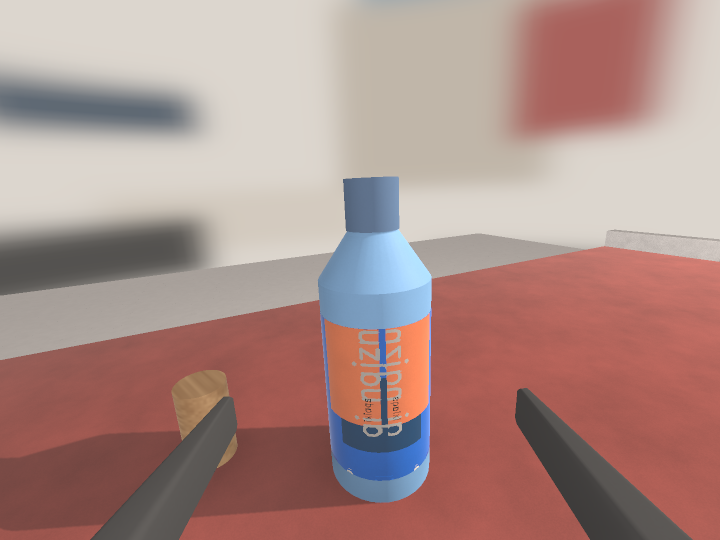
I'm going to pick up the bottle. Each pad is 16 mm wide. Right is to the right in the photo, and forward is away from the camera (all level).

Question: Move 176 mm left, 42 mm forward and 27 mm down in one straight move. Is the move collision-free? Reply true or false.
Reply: true

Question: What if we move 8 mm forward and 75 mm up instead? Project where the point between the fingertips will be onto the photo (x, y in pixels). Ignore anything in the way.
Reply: (365, 205)

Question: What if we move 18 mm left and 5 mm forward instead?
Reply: (328, 401)
